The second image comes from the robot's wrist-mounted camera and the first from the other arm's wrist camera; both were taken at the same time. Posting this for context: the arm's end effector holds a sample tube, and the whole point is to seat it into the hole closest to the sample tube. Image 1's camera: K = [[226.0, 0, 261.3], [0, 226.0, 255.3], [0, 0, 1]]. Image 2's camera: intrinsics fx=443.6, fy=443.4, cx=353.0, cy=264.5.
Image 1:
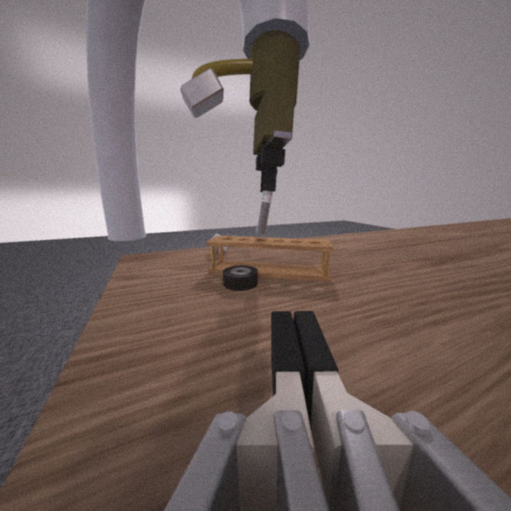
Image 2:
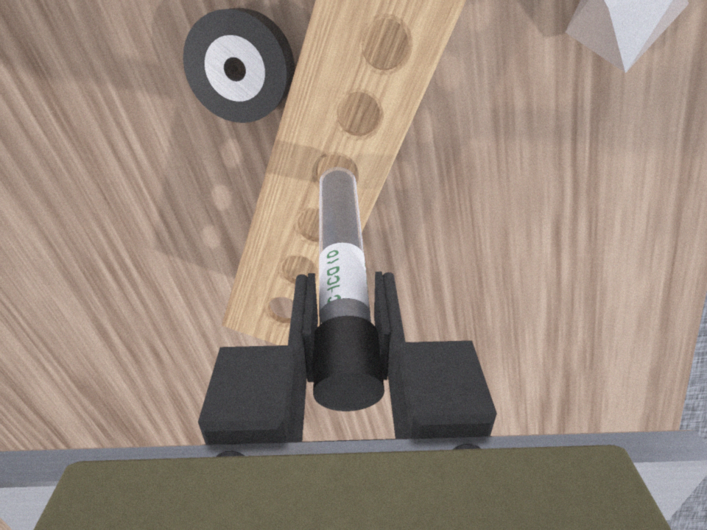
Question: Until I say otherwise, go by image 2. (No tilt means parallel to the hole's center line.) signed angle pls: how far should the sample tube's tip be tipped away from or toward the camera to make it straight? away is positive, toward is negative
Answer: +8°

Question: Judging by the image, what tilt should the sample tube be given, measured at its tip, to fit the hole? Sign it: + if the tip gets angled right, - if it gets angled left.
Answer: 11°

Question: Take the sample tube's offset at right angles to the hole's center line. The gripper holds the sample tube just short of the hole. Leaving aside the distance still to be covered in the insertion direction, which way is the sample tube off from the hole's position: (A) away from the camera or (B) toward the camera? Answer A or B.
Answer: B

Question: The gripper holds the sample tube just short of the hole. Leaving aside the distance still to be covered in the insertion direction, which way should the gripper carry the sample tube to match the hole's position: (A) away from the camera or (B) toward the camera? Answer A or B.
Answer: A

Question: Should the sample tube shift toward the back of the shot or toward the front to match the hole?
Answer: Toward the back

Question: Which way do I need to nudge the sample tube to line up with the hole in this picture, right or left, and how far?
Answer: Left, 1 mm
